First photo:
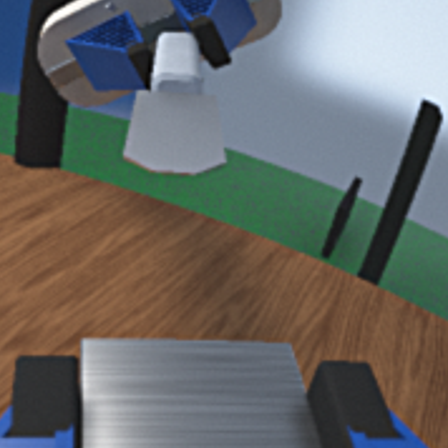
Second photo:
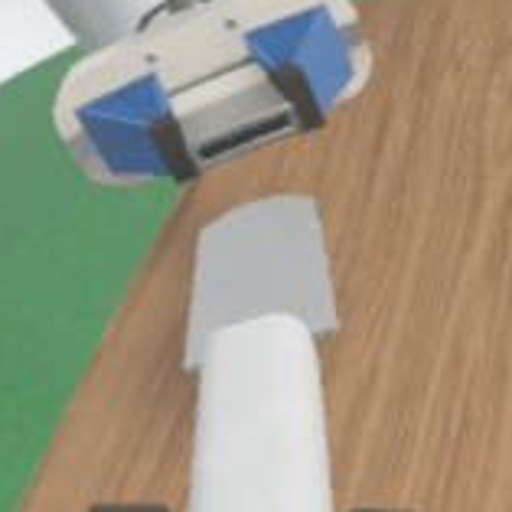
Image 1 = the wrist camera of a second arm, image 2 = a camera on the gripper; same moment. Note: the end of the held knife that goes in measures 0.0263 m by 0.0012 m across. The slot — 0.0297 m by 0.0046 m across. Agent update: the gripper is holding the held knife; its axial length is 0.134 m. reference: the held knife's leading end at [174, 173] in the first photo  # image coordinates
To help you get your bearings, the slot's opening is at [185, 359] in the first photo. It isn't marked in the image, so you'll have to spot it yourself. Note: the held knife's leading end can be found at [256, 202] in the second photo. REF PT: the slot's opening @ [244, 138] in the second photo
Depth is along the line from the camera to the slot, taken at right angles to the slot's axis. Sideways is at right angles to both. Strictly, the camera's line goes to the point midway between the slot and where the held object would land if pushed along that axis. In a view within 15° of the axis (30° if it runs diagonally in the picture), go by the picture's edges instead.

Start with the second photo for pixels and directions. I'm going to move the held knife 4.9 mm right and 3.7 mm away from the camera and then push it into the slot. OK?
Not yet. Tilt the held knife's rear end 8° right, pivoting on its tip. Turn it 2° counterclockwise, as seen from its rear end. Then make that move, and push it straight in.
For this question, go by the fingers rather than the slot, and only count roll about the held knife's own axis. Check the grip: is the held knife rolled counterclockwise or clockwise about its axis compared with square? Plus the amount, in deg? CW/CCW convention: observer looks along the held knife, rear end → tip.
Counterclockwise, 27°
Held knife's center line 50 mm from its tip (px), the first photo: [176, 106]
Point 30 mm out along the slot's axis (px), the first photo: [167, 257]
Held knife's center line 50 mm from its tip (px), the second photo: [259, 309]
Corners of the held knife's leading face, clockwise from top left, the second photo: [234, 208], [277, 195], [278, 197], [234, 210]
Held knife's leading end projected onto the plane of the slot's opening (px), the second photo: [224, 134]
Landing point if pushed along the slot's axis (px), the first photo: [218, 344]
